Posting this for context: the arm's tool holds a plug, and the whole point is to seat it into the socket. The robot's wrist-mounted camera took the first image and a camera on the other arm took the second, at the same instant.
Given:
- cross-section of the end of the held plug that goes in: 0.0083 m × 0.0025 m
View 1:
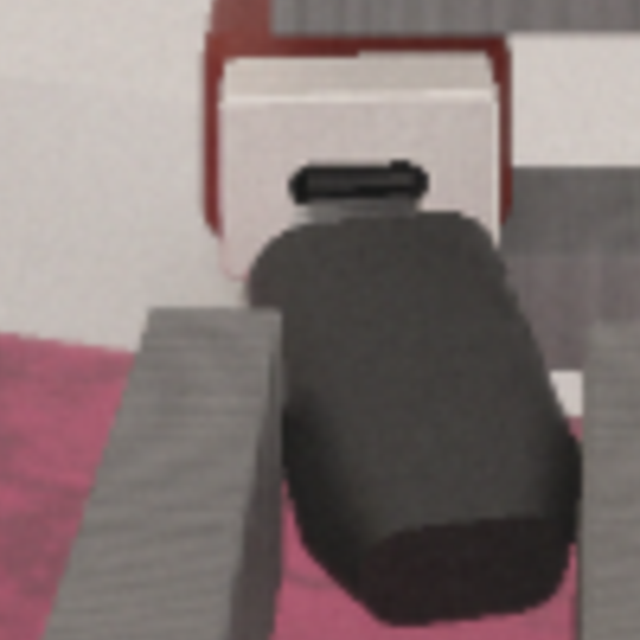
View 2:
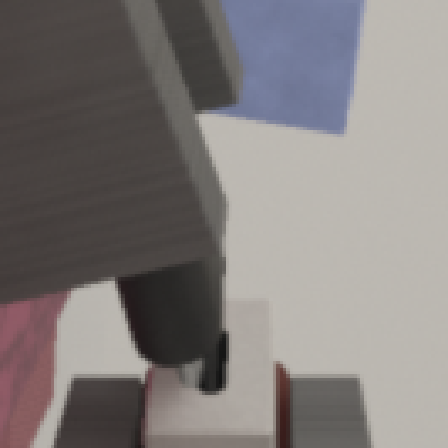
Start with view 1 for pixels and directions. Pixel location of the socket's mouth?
[359, 185]
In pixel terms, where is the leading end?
[355, 215]
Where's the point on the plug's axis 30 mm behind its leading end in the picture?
[444, 503]
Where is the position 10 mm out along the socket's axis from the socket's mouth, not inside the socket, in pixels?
[361, 246]
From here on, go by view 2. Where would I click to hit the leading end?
[194, 351]
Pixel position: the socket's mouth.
[212, 359]
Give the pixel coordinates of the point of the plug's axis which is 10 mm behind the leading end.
[175, 279]
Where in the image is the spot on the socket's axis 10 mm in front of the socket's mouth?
[210, 274]
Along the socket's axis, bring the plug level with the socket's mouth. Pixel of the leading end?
[194, 357]
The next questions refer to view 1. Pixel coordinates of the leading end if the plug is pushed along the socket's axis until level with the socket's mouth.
[355, 211]
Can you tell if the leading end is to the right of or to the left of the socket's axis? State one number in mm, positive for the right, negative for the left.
0
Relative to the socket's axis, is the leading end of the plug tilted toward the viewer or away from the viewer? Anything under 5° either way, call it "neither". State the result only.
Toward
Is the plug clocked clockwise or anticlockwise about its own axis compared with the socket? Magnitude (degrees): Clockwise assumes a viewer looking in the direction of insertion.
0°
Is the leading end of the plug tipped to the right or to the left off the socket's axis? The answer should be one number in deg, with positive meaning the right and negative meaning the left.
-8
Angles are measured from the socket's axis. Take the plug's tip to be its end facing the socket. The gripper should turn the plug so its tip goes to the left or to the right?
So the tip goes to the right.
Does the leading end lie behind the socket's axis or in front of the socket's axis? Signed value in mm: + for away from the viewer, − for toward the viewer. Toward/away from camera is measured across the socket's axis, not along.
2
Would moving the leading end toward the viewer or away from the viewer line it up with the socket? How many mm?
Toward, 2 mm
